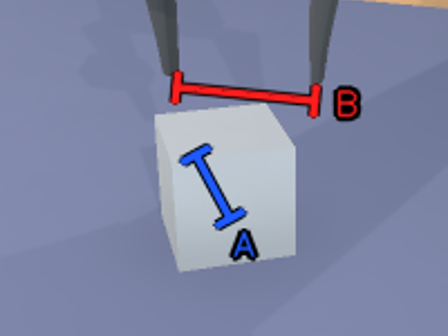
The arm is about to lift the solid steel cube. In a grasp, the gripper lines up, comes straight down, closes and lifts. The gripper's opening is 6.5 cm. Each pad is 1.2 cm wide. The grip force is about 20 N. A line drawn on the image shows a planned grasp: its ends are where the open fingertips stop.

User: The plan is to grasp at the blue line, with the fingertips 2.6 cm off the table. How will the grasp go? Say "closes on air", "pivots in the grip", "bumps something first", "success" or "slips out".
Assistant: success
